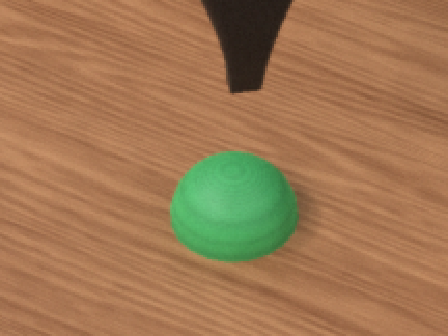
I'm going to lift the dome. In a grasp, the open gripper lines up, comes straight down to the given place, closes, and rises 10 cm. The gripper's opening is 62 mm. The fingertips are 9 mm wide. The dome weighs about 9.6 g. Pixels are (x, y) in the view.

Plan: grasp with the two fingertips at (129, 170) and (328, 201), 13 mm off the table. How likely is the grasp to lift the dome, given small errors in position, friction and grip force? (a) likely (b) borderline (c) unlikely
c
